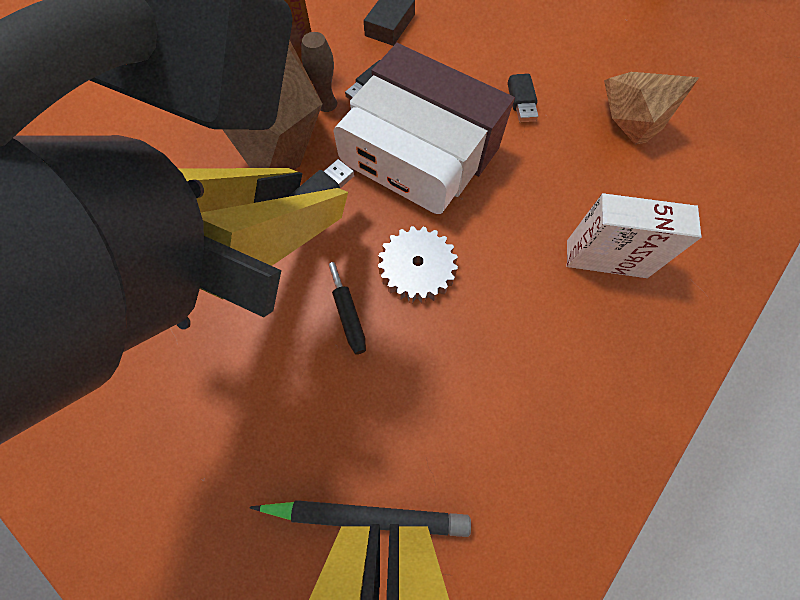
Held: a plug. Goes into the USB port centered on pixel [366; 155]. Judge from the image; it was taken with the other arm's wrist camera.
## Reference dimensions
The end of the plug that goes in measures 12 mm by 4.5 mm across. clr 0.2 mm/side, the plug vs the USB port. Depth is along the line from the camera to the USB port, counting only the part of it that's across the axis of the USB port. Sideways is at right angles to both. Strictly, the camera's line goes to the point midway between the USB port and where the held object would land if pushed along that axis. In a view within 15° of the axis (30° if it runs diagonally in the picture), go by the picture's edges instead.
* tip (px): x=346, y=167
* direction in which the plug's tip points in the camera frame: [0.67, -0.69, 0.26]
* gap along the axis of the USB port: 18.1 mm
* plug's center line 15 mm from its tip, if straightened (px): x=330, y=186
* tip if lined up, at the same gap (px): x=348, y=177
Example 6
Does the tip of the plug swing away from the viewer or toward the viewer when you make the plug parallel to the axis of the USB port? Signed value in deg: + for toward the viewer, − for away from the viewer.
-5
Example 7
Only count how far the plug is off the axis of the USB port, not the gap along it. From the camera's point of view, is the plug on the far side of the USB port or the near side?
The near side
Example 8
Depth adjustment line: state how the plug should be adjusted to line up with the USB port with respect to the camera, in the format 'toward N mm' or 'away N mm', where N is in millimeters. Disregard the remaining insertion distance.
away 7.3 mm
